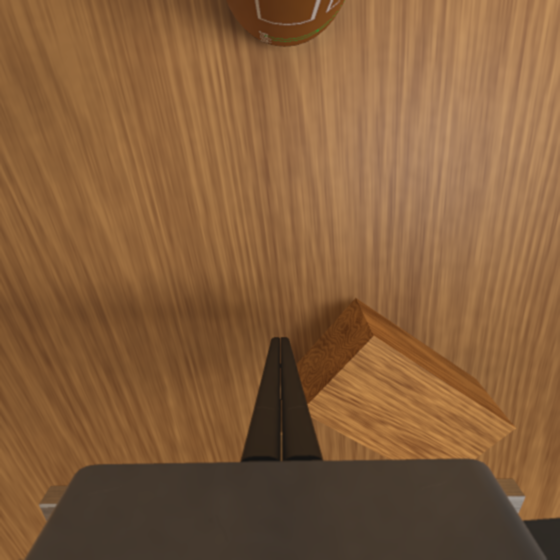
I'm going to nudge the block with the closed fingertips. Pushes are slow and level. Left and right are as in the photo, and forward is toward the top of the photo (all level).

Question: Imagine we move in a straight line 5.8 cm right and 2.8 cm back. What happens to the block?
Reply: It slides, and turns clockwise by about 10° (seen from above).

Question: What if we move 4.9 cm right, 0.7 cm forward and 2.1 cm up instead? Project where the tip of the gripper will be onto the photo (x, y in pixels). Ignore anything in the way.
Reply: (391, 352)

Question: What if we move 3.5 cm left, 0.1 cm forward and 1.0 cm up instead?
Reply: (206, 349)
